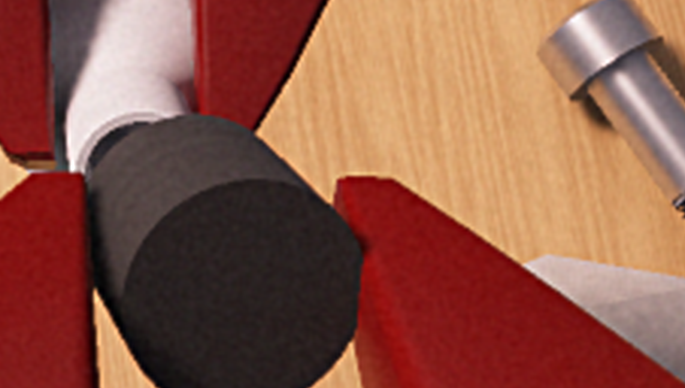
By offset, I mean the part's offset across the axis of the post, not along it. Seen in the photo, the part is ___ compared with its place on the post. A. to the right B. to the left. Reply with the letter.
A
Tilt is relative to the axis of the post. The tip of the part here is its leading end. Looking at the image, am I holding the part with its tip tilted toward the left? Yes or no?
Yes
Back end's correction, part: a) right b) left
b
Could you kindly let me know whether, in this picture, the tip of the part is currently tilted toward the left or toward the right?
The tip is tilted toward the left.
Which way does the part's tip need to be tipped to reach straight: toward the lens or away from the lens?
Away from the lens, by 2.7°.
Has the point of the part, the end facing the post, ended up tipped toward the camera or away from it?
Toward the camera
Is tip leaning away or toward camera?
toward
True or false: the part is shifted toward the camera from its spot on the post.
True
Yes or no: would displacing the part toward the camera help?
No
